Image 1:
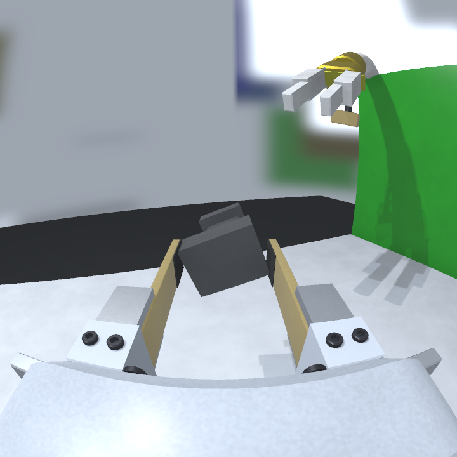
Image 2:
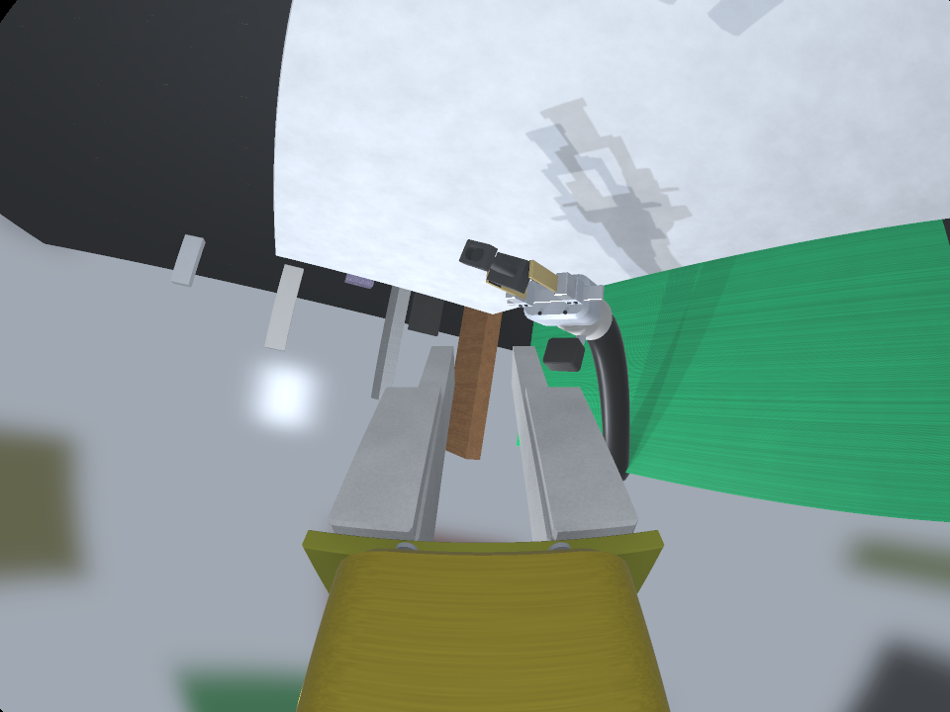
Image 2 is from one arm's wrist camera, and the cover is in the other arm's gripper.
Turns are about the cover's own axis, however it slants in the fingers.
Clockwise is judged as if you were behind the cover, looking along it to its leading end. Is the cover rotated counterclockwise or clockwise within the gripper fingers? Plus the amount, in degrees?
counterclockwise, 21°

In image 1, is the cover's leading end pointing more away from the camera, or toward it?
away

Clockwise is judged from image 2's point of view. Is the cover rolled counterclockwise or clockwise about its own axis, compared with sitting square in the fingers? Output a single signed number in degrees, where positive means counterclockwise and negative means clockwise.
-21
